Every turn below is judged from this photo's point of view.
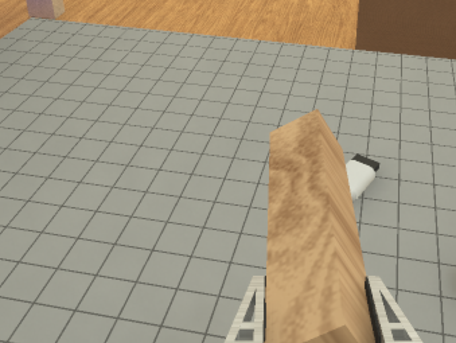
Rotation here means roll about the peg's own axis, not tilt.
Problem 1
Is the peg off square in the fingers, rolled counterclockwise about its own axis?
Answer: Yes
